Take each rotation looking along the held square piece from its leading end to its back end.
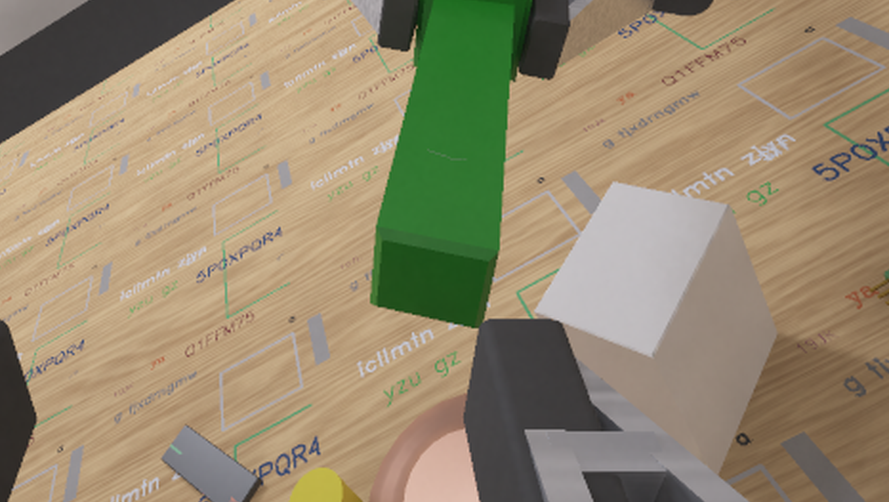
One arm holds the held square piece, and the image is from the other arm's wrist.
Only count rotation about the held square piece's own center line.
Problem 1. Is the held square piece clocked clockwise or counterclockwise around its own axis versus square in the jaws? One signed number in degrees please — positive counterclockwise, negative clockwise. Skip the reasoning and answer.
3

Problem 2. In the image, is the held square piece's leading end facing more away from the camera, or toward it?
Toward
